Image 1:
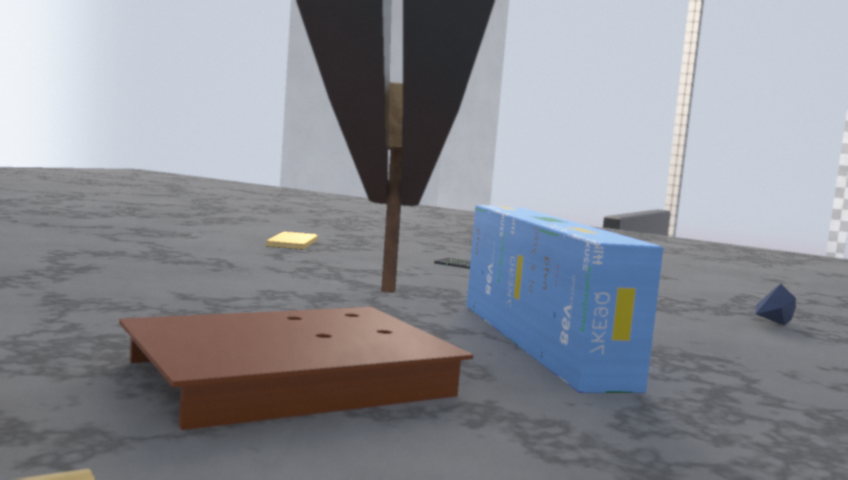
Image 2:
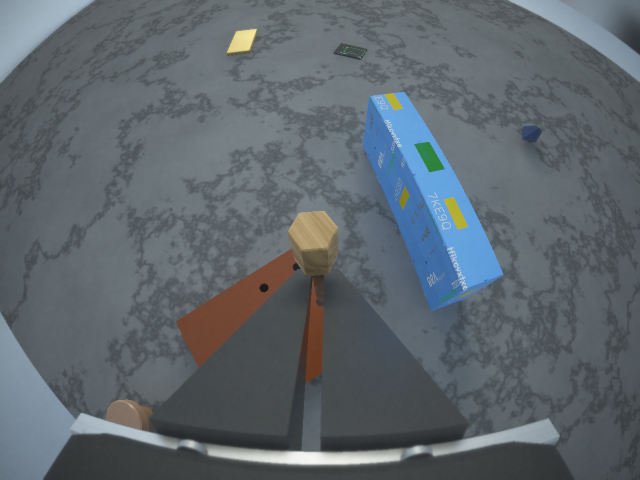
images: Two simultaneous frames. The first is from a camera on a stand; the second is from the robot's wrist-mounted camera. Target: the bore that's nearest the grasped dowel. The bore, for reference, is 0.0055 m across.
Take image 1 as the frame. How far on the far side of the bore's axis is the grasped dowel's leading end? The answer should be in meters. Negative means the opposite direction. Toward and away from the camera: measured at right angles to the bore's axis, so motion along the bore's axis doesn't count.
-0.001
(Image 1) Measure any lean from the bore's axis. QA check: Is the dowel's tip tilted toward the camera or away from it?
The tip is tilted 4.1° toward the camera.
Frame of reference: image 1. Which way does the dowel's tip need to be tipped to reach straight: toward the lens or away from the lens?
Away from the lens, by 4.1°.
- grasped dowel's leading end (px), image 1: (388, 291)
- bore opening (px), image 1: (384, 331)
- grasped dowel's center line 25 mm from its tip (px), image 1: (392, 222)
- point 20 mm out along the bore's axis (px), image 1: (388, 277)
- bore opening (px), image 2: (321, 301)
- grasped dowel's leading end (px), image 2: (321, 297)
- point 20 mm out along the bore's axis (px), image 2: (320, 293)
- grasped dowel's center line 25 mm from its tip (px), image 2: (319, 281)
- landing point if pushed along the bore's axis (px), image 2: (321, 303)
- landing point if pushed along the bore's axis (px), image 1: (385, 332)
